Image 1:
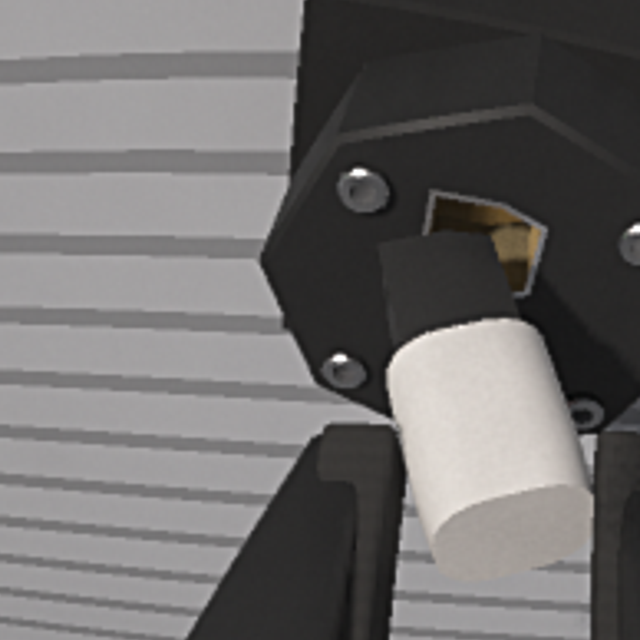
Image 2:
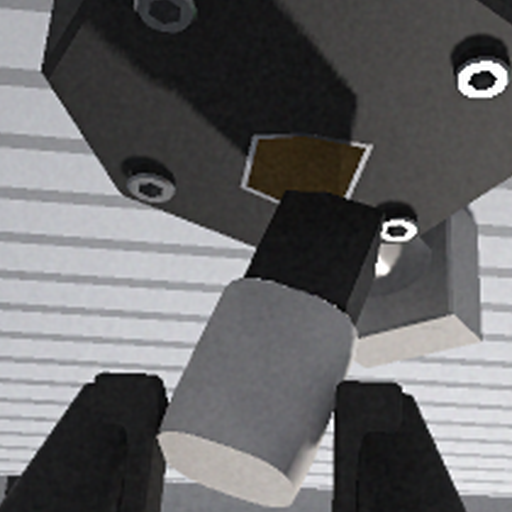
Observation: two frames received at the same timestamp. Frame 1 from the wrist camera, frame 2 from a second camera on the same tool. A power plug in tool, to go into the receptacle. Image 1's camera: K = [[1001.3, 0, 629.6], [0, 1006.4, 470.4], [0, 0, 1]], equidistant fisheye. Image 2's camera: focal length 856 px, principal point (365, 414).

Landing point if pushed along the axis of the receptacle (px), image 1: (445, 238)

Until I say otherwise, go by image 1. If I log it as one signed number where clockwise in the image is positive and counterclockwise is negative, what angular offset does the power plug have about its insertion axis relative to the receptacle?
-12.0°
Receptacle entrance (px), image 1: (480, 251)

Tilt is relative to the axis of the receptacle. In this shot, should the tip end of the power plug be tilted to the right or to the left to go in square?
It should be tilted to the right.

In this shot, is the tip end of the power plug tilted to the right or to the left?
It's tilted to the left.
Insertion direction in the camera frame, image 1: [-0.01, -0.77, 0.63]
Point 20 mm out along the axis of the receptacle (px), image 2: (297, 296)
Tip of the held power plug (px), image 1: (437, 275)
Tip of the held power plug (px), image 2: (333, 229)
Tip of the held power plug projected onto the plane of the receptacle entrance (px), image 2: (334, 183)

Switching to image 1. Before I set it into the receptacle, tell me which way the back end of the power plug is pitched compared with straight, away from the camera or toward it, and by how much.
Away from the camera by 1.7°

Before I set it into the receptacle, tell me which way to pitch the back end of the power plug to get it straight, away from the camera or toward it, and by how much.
Toward the camera by 1.7°
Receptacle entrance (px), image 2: (302, 172)
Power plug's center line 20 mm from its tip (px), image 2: (282, 342)

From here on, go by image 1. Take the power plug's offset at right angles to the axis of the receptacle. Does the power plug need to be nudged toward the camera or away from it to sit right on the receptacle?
Away from it
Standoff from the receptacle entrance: 7.8 mm

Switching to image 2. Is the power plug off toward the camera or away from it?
away

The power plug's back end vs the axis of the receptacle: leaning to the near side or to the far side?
Near side

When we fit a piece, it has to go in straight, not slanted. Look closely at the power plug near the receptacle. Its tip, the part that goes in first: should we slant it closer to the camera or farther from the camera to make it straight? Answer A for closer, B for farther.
A
